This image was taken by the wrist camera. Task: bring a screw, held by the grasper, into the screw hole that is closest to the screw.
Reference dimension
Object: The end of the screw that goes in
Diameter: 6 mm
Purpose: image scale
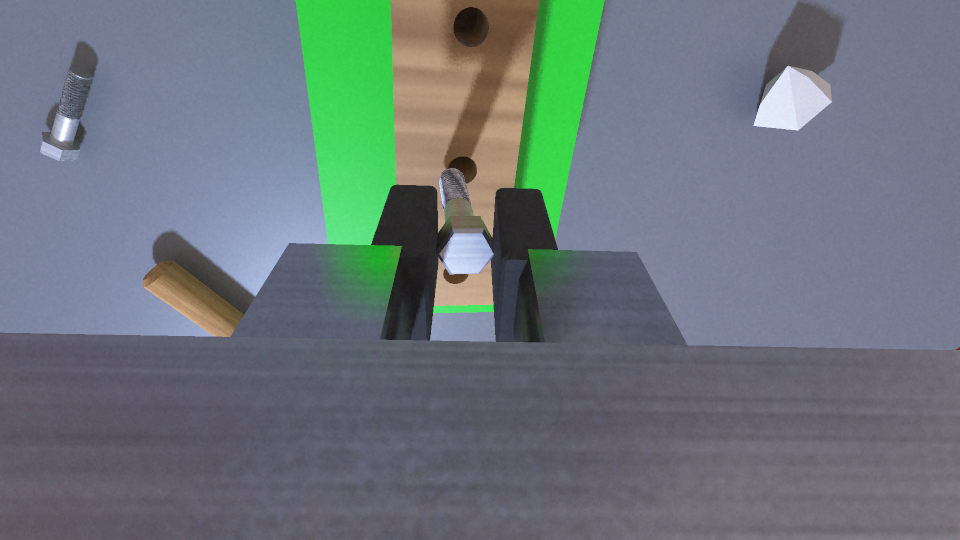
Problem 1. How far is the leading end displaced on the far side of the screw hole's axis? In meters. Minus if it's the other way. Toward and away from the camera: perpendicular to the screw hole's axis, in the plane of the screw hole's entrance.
0.0004

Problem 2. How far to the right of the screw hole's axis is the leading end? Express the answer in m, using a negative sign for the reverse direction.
-0.0029
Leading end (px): (451,179)
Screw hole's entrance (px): (462,170)
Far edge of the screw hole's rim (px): (465,184)
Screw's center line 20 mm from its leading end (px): (460,221)
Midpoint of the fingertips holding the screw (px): (465,228)
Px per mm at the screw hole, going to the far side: 4.0
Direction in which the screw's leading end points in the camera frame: [-0.13, -0.56, 0.81]
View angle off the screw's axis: 24°
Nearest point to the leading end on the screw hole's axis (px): (463,175)
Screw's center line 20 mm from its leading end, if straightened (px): (459,222)
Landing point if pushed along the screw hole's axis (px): (450,174)
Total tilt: 1°
